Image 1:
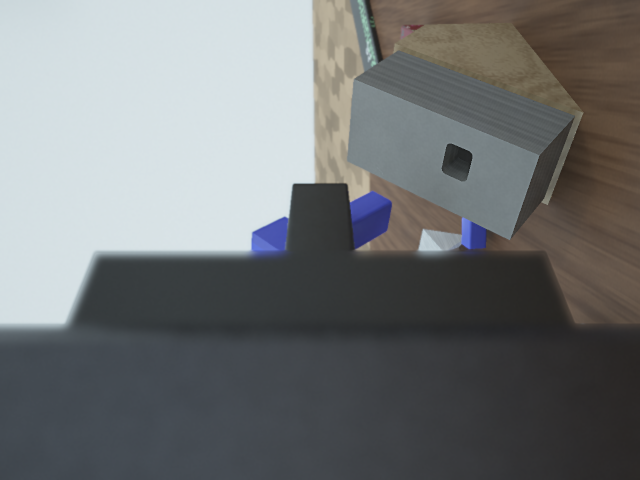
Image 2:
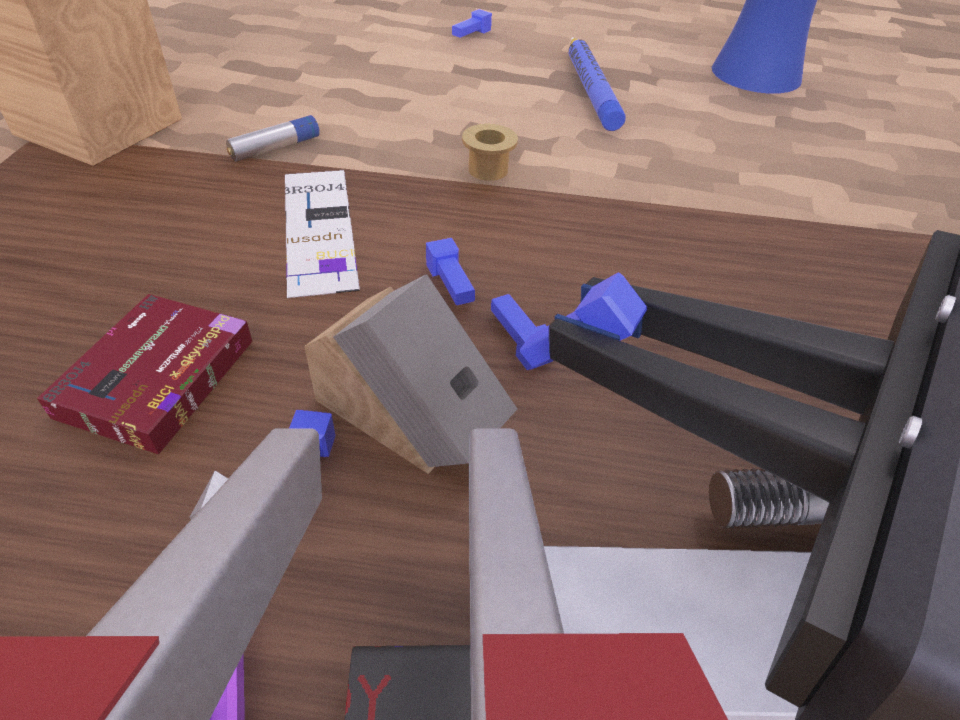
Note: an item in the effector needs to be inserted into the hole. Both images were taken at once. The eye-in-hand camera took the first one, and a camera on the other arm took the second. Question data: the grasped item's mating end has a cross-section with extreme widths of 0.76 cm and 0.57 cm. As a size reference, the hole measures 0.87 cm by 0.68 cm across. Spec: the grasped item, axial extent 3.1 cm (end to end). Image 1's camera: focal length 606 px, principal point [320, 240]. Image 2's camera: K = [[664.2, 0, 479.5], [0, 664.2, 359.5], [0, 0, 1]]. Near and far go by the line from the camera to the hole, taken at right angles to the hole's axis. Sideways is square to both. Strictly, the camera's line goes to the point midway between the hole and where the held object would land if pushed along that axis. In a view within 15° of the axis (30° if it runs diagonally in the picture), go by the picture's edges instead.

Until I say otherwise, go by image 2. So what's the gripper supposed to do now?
Tilt the item's rear end 8.7 degrees down in the image and 4.8 degrees towards the camera, pivoting on its leading end. Turn it 2.6 degrees clockwise, as seen from its rear end. Move the item 3.5 mm down in the image and 1.3 mm towards the camera. Then push it straight in.
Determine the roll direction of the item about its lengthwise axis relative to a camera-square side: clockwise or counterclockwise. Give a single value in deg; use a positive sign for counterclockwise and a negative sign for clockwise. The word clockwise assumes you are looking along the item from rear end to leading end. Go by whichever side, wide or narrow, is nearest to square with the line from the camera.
17.7
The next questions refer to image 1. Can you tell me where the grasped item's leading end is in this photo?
[378, 211]
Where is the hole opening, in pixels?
[456, 162]
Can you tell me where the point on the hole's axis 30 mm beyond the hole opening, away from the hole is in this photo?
[385, 229]
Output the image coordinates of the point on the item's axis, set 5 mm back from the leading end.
[362, 220]
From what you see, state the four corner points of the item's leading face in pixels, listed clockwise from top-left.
[370, 189], [392, 201], [386, 233], [365, 220]
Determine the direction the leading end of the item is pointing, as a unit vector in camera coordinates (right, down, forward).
[0.68, -0.37, 0.63]
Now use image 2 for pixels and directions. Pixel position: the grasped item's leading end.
[532, 350]
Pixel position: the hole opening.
[464, 382]
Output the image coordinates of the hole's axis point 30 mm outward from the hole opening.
[536, 364]
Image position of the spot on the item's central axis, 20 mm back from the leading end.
[592, 320]
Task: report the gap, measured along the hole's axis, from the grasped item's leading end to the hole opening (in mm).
28.8 mm
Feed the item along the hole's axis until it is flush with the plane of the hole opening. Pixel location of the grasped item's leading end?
[464, 369]
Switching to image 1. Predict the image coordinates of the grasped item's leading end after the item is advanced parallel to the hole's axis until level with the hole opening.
[448, 149]
